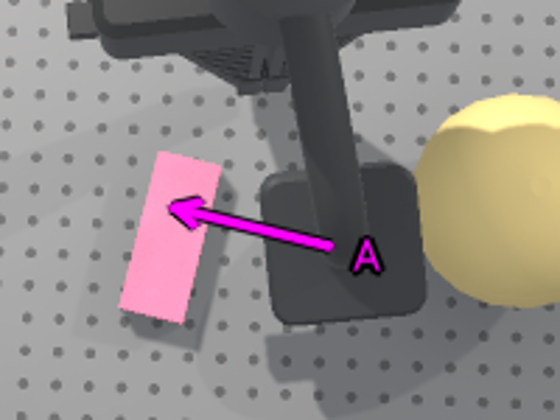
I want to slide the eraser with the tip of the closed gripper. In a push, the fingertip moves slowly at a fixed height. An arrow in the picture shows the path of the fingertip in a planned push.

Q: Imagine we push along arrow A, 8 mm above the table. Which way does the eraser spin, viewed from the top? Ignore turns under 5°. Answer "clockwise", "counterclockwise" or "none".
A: counterclockwise
